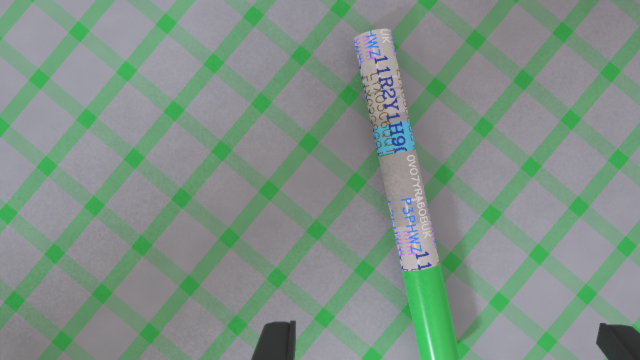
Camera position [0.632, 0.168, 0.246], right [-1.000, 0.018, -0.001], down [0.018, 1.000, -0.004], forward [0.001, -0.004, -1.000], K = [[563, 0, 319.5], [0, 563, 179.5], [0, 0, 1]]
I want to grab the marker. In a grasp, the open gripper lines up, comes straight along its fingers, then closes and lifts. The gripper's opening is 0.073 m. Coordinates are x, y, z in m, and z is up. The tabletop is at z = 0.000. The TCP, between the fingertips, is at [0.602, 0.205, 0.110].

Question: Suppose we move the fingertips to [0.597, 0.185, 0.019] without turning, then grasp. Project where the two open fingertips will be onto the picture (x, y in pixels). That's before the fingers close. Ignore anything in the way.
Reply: [318, 222] and [499, 224]

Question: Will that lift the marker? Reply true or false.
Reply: false

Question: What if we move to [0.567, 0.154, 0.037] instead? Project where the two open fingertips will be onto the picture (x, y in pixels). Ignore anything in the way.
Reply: [396, 140] and [592, 141]

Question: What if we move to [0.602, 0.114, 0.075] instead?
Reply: [295, 1] and [535, 3]

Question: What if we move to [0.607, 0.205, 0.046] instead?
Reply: [289, 283] and [494, 284]

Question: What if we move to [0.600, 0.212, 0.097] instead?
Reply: [308, 346] and [584, 348]

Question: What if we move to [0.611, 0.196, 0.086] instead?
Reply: [270, 278] and [527, 280]

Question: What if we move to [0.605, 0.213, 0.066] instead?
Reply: [295, 321] and [523, 323]

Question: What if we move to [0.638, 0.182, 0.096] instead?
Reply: [163, 234] and [437, 237]
